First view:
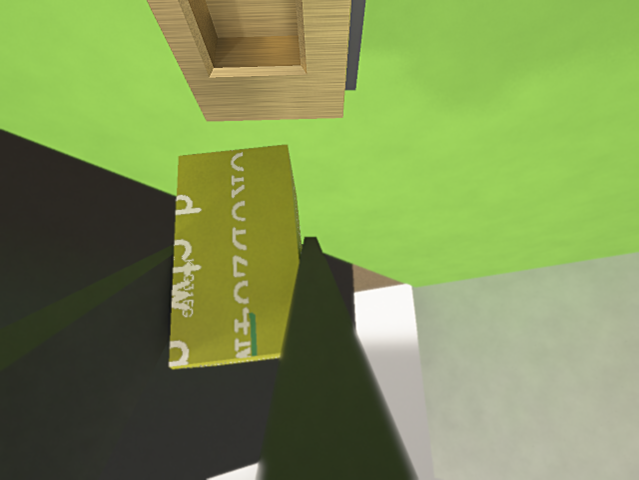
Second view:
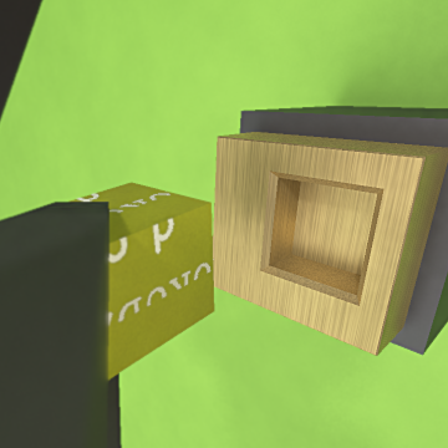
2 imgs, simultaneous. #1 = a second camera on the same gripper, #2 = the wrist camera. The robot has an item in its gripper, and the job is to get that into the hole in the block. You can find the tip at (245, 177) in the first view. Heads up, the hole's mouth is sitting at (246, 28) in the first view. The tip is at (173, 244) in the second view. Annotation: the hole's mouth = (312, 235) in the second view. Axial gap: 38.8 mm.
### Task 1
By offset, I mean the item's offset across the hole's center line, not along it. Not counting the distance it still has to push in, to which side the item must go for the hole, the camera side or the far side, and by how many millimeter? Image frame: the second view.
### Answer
To the camera side, 15.3 mm.
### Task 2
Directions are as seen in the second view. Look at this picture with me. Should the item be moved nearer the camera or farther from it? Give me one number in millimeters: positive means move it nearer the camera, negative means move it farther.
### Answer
+15.3 mm
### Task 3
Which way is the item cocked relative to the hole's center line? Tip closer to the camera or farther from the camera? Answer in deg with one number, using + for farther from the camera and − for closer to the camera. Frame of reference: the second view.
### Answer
-3.7
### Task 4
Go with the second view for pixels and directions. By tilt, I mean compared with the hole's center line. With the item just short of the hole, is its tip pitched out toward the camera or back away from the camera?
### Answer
Out toward the camera
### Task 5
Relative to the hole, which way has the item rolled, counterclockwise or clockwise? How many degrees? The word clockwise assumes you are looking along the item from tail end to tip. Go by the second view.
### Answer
0.0°
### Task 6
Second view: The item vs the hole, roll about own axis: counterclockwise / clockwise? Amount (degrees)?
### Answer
0.0°
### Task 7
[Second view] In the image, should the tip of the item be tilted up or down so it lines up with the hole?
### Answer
down
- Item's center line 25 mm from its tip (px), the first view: (249, 253)
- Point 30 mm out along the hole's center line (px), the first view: (239, 108)
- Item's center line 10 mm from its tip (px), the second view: (144, 257)
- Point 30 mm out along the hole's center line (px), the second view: (253, 264)
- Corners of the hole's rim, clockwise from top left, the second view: (274, 178), (374, 195), (353, 297), (265, 267)
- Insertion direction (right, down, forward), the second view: [0.72, -0.27, 0.64]
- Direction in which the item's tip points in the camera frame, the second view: [0.73, -0.36, 0.59]
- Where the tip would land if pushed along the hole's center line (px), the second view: (258, 214)
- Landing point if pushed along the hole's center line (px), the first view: (252, 82)
